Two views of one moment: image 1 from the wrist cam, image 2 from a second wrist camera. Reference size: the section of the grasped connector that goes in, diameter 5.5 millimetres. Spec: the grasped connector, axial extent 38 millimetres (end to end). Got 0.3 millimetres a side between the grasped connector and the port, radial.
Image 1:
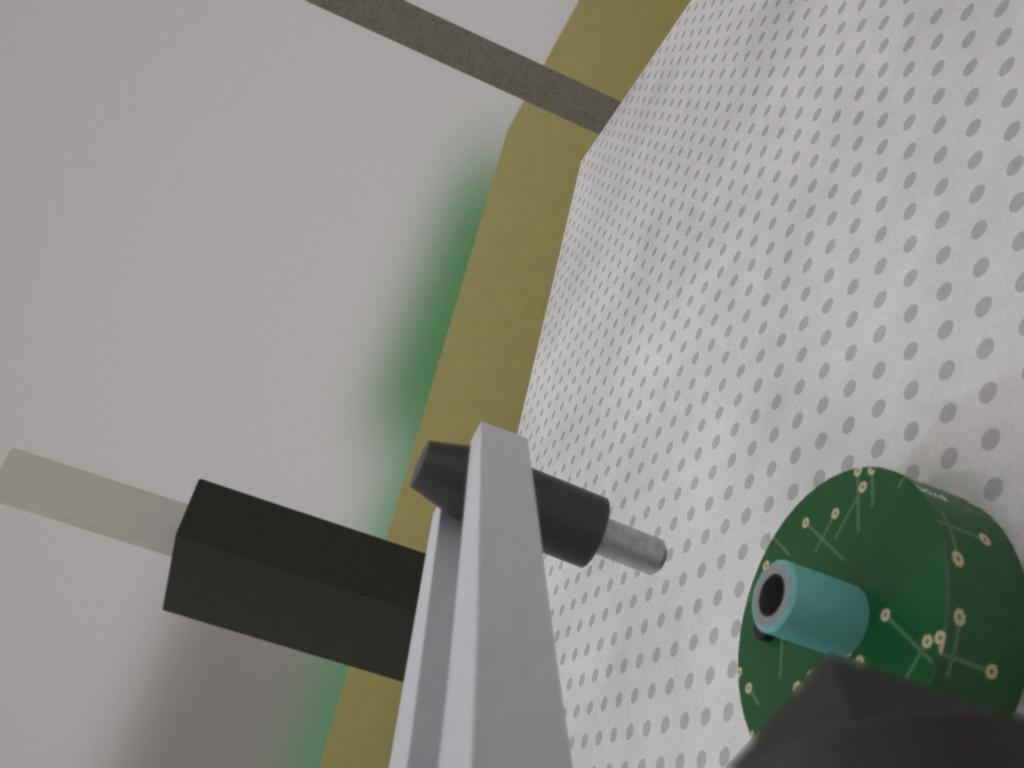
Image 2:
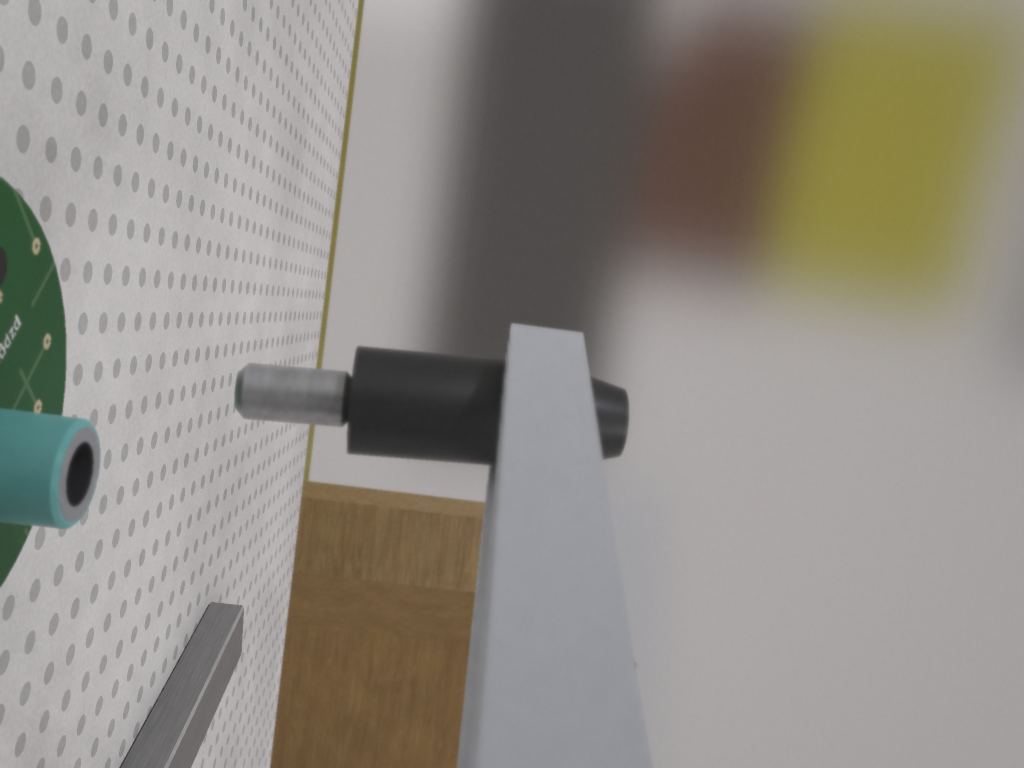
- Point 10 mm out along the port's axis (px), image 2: (188, 486)
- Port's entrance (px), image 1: (771, 595)
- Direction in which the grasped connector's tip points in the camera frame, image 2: [-0.99, -0.09, -0.11]
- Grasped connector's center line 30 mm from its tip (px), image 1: (471, 484)
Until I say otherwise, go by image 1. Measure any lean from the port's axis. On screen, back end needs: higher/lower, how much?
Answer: Lower, 2°
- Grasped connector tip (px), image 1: (660, 559)
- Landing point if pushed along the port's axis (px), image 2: (104, 373)
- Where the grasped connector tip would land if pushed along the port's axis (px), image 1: (736, 585)
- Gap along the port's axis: 12.8 mm
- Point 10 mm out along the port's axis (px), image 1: (709, 572)
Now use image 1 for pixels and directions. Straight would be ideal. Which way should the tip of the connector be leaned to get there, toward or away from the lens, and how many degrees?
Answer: Away from the lens, 3°
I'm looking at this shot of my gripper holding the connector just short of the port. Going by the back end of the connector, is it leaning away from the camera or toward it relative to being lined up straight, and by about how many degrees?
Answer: Away from the camera, 3°
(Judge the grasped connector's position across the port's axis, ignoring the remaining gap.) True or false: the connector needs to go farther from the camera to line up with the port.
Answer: False
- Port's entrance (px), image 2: (79, 474)
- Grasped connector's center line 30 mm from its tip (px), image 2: (543, 416)
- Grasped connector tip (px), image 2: (238, 390)
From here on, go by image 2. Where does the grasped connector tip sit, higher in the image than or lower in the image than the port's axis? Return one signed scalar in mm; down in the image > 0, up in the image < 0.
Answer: -9.7
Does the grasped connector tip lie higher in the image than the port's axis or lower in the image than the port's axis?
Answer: Higher
